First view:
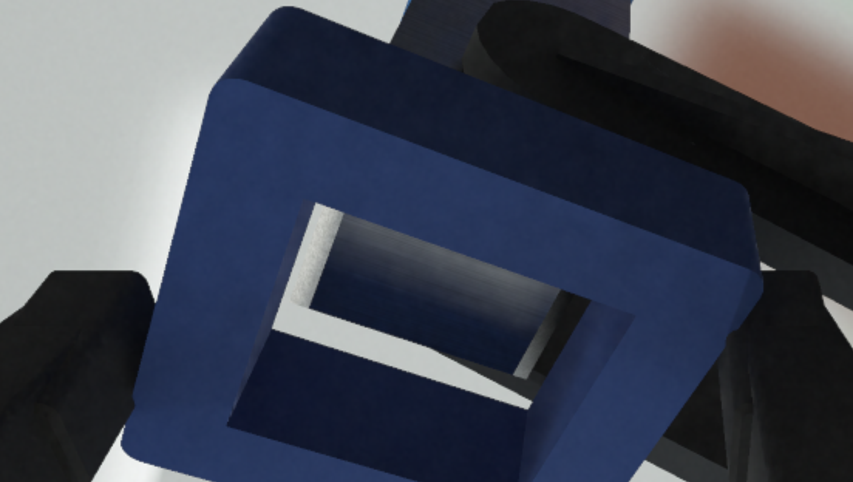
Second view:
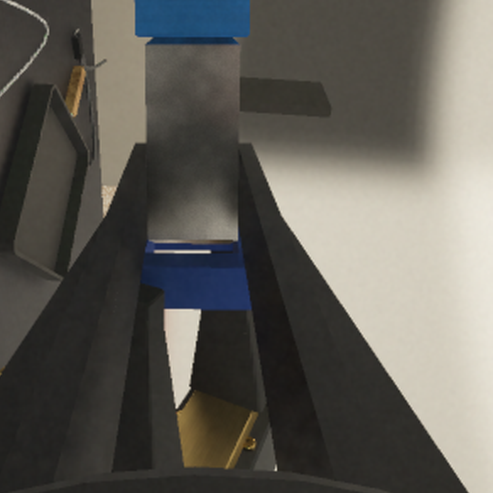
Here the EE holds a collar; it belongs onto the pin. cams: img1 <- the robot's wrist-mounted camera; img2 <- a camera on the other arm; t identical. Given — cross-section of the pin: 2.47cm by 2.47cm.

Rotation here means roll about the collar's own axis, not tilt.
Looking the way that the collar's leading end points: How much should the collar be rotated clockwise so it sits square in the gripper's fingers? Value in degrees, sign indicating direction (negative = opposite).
-25
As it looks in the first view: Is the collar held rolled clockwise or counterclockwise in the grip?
Clockwise
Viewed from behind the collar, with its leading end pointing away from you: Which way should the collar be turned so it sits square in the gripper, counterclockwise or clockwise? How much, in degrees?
Counterclockwise, 25°
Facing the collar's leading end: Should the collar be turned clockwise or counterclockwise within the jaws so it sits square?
Clockwise
